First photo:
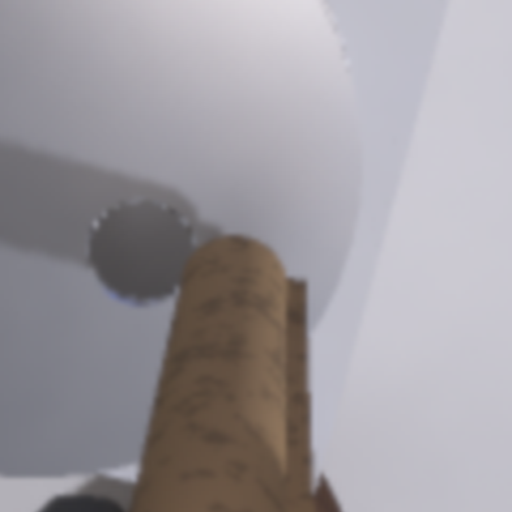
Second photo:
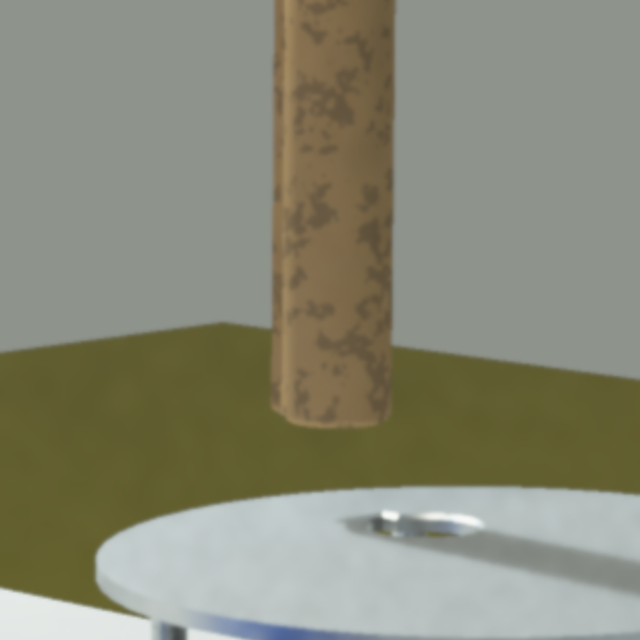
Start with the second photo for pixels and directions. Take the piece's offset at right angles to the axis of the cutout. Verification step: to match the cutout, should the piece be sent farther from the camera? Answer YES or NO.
NO
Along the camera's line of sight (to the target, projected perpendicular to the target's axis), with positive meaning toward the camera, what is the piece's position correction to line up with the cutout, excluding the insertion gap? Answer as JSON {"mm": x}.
{"mm": 8.0}
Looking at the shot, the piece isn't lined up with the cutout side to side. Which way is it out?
Left
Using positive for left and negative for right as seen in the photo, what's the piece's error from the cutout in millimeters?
+12.0 mm
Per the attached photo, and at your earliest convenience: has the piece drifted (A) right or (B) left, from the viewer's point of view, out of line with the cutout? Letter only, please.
B
